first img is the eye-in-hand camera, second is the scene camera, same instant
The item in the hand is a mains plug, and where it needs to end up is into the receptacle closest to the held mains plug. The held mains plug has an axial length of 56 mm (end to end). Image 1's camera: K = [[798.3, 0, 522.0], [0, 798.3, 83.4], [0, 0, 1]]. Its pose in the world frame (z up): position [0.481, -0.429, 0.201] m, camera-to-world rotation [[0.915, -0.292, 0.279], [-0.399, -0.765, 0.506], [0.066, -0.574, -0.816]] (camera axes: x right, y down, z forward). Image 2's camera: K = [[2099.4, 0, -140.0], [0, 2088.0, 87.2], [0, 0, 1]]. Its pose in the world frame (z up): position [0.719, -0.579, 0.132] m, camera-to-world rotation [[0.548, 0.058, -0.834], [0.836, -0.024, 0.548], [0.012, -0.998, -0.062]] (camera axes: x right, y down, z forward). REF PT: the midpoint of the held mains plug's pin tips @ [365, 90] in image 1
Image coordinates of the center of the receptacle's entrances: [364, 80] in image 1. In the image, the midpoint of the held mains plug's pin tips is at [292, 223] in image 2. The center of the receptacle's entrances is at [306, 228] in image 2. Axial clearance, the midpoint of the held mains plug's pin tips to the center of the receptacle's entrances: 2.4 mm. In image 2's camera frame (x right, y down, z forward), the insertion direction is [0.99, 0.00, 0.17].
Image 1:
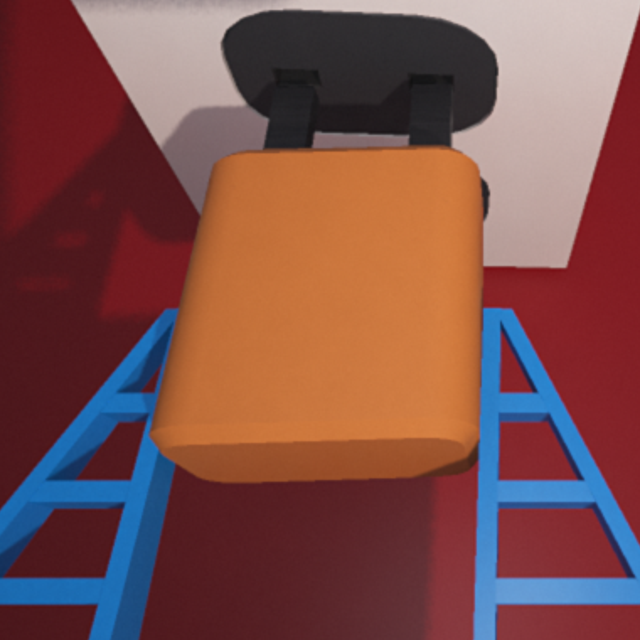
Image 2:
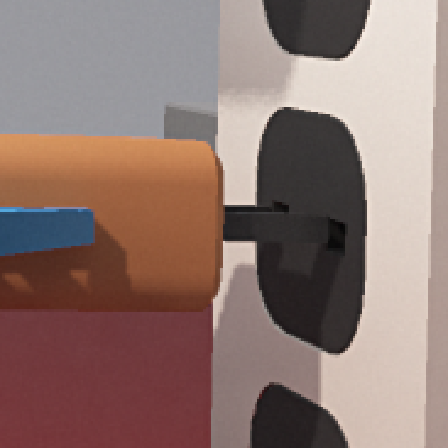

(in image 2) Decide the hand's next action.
Twist the mains plug 4° clockwise, as seen from its tail end. Move the mains plug 0.7 mm toward the bottom of the picture and 0.6 mm further from the camera. Then push it straight in.
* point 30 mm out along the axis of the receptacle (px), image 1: [340, 250]
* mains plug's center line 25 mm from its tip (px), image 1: [350, 229]
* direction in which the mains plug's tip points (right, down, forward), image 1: [-0.03, -0.80, 0.60]
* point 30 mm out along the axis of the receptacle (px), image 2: [113, 230]
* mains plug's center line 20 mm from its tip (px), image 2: [165, 221]
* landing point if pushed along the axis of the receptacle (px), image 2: [308, 223]
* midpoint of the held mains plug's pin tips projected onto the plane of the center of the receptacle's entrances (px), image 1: [367, 78]

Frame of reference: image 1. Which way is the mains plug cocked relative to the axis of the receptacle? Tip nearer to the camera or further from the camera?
further

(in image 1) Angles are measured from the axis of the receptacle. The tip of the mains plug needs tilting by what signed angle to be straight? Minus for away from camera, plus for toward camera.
+2°
